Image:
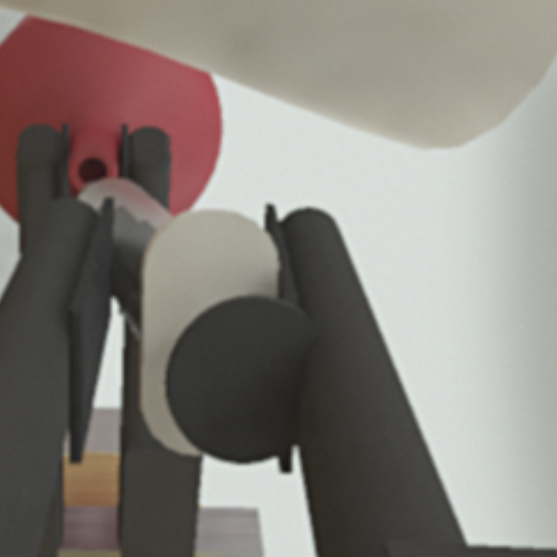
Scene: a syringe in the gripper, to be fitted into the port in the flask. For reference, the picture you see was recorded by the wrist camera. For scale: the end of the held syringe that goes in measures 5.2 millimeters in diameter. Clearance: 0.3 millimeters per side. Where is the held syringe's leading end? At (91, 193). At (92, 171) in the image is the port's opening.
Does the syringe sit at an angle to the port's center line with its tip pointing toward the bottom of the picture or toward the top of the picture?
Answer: down
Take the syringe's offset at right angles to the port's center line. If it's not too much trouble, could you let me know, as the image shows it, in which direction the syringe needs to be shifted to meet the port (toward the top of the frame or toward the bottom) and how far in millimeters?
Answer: Toward the top of the frame, 2.3 mm
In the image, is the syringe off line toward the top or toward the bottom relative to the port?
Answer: Toward the bottom
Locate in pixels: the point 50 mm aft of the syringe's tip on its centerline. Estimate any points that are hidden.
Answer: (145, 257)
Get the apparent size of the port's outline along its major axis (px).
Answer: 31 px
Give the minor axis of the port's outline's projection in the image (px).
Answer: 29 px
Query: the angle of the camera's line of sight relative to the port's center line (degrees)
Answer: 13°
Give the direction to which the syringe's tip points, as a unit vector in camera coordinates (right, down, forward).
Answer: [-0.21, -0.13, 0.97]
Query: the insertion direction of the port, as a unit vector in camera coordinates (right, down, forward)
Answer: [-0.03, -0.20, 0.98]
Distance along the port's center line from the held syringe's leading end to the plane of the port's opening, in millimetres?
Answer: Unclear from nearly end-on: probably 0 to 16 mm. A side view would help.
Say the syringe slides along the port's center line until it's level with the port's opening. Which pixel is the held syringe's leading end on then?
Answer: (92, 183)
